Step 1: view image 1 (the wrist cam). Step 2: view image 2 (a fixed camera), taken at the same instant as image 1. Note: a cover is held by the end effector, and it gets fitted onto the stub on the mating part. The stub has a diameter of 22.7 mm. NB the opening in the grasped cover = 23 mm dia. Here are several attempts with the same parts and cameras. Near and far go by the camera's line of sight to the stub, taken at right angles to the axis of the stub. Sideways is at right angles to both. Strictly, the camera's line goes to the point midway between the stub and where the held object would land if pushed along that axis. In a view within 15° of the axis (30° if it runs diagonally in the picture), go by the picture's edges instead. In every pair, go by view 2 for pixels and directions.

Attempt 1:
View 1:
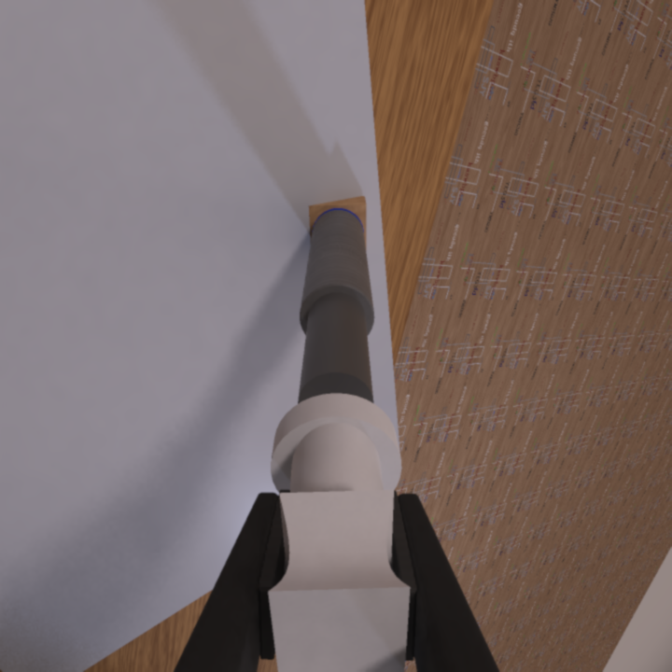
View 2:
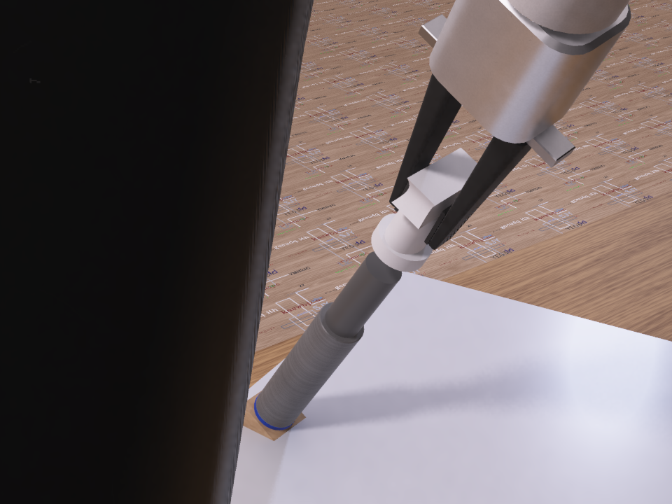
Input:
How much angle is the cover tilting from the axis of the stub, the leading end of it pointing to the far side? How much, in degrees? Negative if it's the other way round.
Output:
1.7
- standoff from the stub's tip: 17.9 mm

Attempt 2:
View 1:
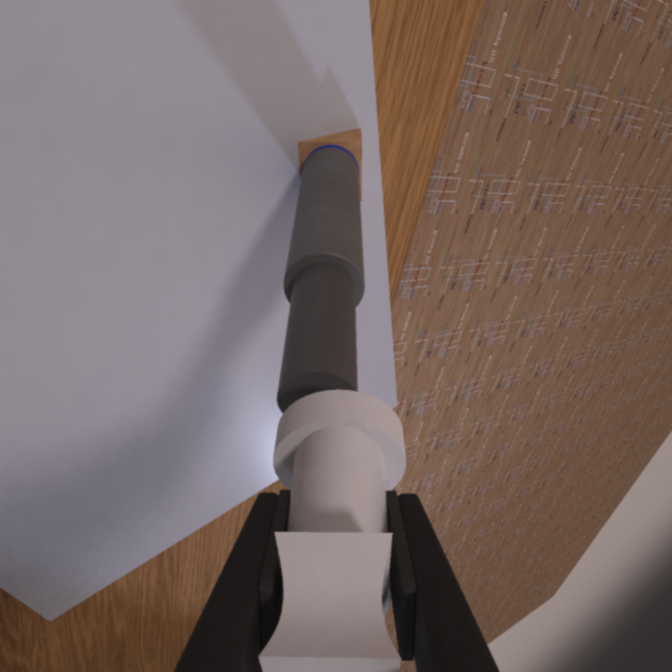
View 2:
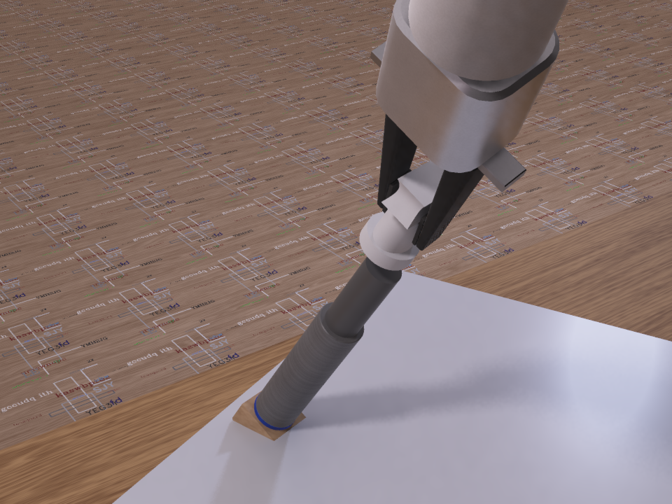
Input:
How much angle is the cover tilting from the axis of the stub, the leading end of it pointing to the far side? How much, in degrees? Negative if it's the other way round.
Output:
1.3
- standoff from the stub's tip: 11.3 mm

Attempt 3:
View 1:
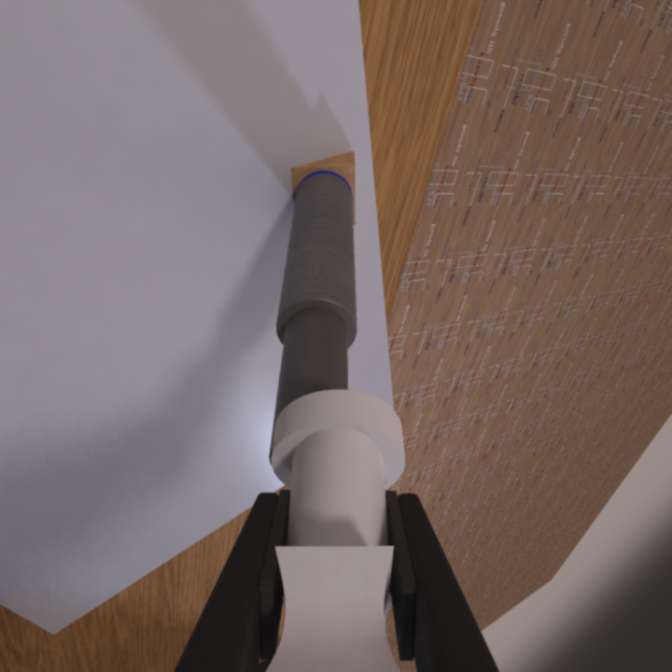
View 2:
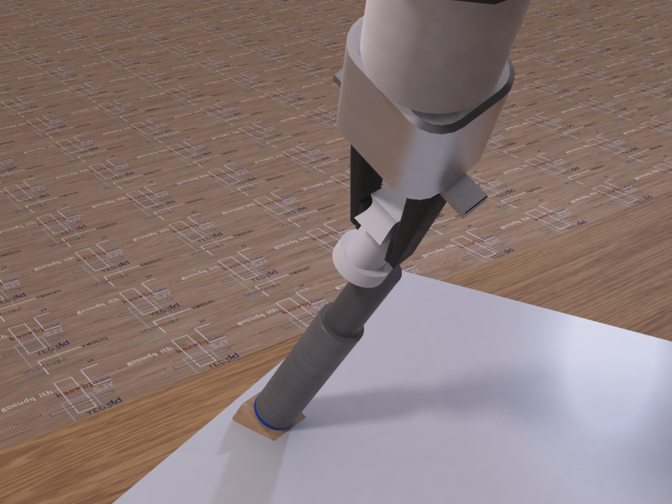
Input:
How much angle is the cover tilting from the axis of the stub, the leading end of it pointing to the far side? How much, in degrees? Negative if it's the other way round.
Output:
-0.9
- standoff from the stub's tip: 2.0 mm

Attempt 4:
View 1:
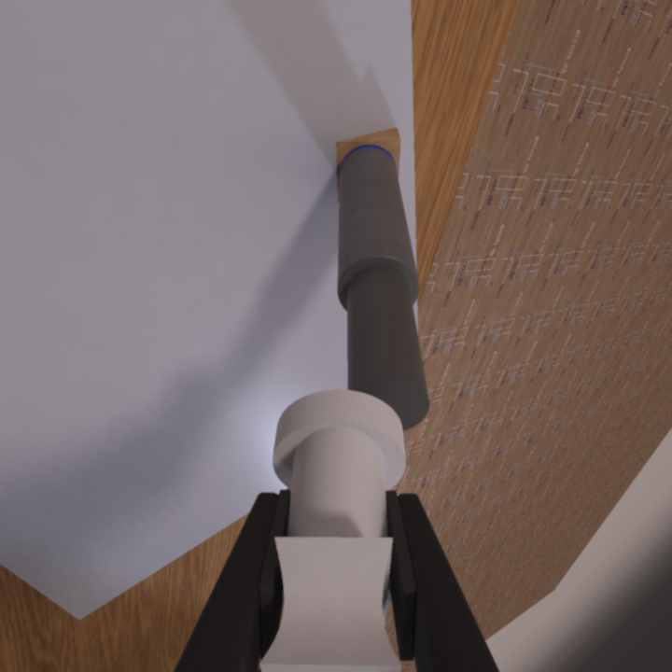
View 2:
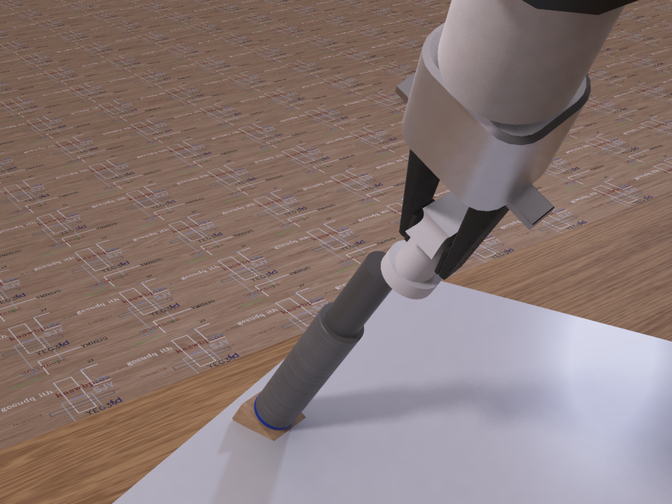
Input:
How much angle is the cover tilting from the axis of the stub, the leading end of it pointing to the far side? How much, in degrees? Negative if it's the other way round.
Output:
0.6
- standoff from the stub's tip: 10.2 mm

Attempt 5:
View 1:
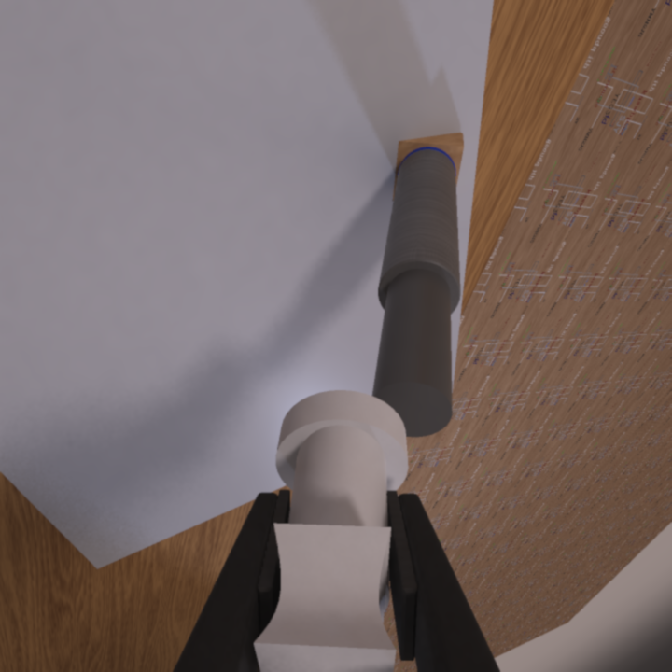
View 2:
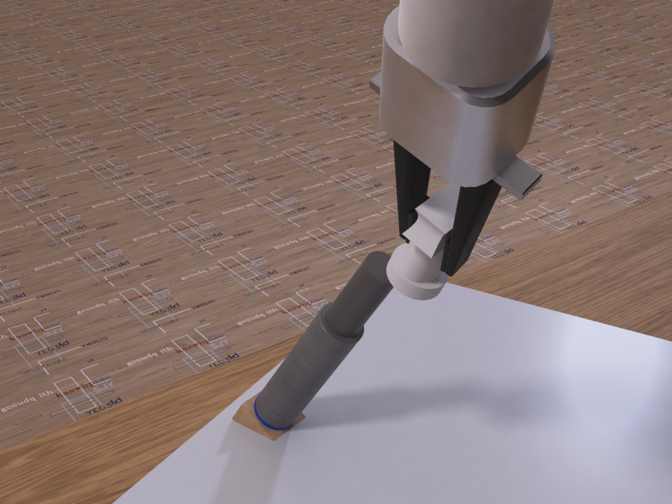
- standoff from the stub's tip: 12.9 mm
